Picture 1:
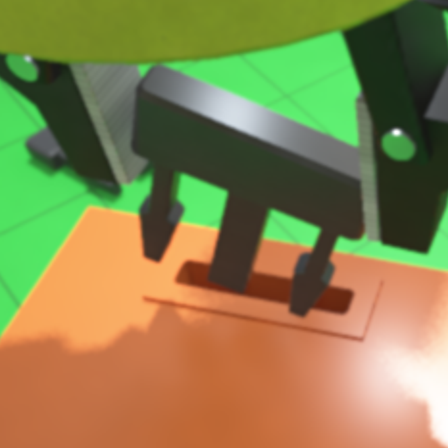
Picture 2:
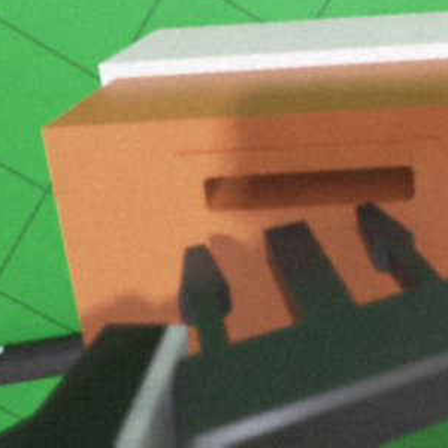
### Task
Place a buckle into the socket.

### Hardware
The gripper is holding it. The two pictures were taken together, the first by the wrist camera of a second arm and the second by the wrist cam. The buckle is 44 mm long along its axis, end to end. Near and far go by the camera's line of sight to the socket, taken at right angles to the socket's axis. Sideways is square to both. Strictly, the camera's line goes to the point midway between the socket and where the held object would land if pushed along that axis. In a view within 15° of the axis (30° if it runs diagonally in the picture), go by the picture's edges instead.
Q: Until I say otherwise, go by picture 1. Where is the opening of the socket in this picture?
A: (263, 286)
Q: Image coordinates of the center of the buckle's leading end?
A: (229, 277)
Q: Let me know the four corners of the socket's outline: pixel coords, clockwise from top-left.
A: (184, 258), (356, 290), (346, 316), (171, 283)
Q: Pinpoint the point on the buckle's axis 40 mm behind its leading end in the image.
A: (266, 142)
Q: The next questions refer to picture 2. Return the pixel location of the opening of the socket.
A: (309, 189)
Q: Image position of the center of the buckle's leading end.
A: (285, 238)
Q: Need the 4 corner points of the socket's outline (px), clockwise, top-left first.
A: (202, 177), (413, 165), (415, 200), (206, 212)
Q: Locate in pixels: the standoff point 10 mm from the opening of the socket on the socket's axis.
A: (304, 215)
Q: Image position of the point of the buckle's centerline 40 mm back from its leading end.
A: (365, 395)
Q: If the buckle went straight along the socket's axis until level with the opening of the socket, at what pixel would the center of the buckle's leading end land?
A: (289, 216)
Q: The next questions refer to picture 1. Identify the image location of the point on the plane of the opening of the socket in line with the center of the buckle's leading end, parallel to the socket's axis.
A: (237, 302)
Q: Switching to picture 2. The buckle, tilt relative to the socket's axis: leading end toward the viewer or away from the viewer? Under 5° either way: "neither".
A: away
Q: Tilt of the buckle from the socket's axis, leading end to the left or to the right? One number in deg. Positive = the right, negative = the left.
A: -19
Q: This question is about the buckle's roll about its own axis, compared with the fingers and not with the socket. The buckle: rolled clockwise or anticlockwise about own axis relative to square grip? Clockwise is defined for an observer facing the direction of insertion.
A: anticlockwise
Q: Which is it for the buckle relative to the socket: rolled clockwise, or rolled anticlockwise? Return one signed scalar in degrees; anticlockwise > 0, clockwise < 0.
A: +1
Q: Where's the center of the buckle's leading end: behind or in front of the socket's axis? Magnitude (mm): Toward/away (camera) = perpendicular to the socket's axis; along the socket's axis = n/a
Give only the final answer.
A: behind, 6.1 mm
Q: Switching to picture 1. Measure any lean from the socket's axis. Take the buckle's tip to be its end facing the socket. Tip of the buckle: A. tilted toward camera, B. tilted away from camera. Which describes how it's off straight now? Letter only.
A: B
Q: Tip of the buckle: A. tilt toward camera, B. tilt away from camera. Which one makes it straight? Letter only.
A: A
